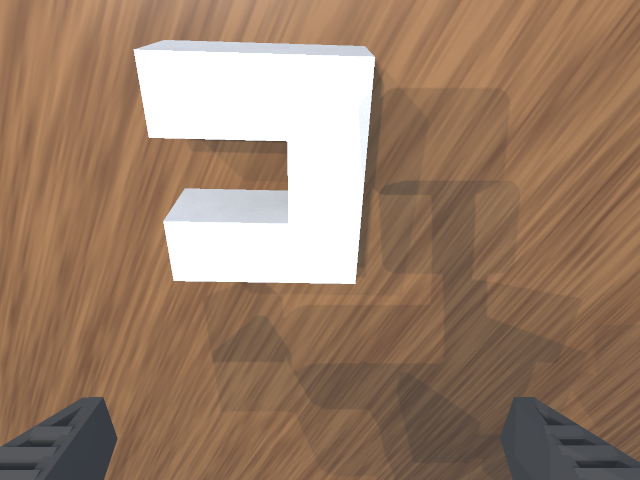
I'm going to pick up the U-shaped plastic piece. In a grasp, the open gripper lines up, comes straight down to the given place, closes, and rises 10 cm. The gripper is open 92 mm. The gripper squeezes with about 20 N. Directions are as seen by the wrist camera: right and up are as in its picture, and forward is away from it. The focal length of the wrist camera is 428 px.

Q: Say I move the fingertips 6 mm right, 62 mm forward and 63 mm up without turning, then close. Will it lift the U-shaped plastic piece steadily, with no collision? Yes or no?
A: Yes

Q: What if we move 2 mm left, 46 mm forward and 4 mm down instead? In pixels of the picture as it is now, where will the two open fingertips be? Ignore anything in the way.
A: (172, 374) and (443, 375)

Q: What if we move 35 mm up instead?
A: (110, 268) and (506, 270)
